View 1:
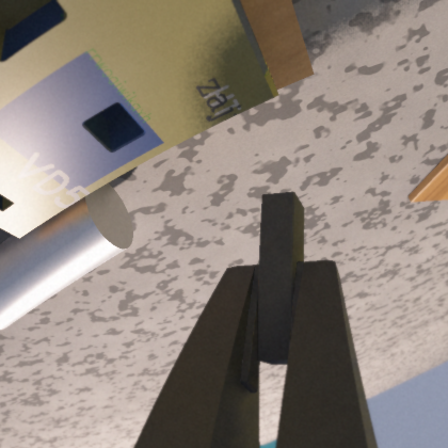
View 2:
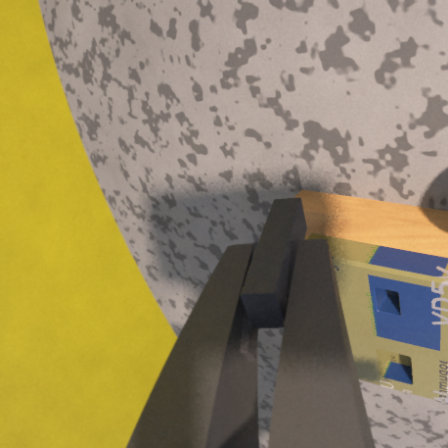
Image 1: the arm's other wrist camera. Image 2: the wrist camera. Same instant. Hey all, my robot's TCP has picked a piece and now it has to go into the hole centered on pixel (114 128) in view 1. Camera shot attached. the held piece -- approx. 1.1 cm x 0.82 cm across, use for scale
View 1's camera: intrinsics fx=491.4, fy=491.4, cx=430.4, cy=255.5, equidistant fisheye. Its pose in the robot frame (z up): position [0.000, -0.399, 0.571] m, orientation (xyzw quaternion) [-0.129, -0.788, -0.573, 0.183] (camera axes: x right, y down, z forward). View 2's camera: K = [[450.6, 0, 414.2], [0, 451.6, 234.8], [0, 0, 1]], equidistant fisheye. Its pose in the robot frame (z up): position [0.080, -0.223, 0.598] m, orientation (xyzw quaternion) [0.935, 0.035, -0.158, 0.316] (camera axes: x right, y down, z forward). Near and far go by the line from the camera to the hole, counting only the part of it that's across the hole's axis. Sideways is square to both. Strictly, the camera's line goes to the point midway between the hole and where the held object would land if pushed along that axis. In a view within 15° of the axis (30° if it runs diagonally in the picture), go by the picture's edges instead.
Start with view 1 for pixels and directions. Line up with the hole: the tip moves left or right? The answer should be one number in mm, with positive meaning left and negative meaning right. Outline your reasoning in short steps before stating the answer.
Tip at (284, 202), hole at (114, 128)
Gap along the axis ≈ 10.5 mm
Pushed straight in, it lands at (271, 168)
Its miss has a component of 140.1 px right
Scale that way ≈ 4.42 px/mm
Offset = 140.1 / 4.42 = 31.7 mm
Final answer: 31.7

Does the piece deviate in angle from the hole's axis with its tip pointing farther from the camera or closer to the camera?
Closer

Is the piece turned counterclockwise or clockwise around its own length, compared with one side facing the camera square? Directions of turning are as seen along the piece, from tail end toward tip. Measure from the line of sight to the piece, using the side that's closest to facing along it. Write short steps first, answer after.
Across its tip, its midline runs from (268, 203) to (300, 200)
Square to the camera, that would run from (267, 201) to (300, 202)
So it's rolled about 17° counterclockwise
Final answer: Counterclockwise

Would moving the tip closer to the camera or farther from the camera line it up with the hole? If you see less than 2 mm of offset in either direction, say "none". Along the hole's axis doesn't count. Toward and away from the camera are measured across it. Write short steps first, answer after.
View 1: tip at (284, 202), hole at (114, 128)
View 2: tip at (290, 214), hole at (387, 302)
Let g be the gap along the axis, d the offset away from view 1's camera, and s the offset to the right in view 1
s ≈ 31.7 mm
In view 1 it looks 24.2 mm out along the axis: 0.74 g + 0.66 d - 0.14 s = 24.2
In view 2 it looks -8.7 mm out along the axis: 0.77 g - 0.63 d + 0.1 s = -8.7
Solving: g = 10.5 mm, d = 31.6 mm
Final answer: Closer

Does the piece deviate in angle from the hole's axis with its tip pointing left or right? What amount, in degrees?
Right, 21°

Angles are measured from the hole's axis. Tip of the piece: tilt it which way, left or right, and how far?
21° to the left

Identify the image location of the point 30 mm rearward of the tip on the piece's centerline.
(281, 324)

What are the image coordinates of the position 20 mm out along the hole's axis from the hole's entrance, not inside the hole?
(128, 213)

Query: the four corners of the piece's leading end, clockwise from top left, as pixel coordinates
(261, 194), (294, 191), (305, 209), (274, 212)

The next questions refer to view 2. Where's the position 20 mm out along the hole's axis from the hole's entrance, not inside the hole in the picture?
(364, 346)

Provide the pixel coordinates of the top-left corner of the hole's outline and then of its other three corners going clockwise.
(374, 287), (398, 292), (400, 316), (377, 311)

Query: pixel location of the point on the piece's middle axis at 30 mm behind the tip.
(270, 285)

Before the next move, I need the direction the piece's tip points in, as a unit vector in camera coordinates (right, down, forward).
[-0.06, -0.59, 0.81]

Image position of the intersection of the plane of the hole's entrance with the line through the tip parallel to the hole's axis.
(308, 195)

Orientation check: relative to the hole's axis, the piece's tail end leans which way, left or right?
Right

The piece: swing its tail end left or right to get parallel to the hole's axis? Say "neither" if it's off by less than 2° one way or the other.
Left
